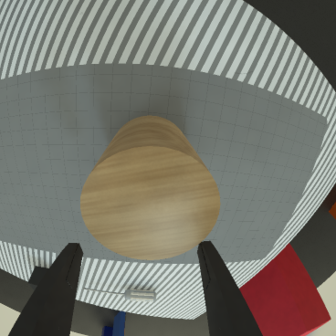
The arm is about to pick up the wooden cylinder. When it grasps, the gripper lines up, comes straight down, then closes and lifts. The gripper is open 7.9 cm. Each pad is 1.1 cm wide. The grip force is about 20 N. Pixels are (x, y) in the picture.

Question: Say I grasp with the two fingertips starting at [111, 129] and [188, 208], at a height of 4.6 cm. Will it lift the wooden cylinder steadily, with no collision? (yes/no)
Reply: yes
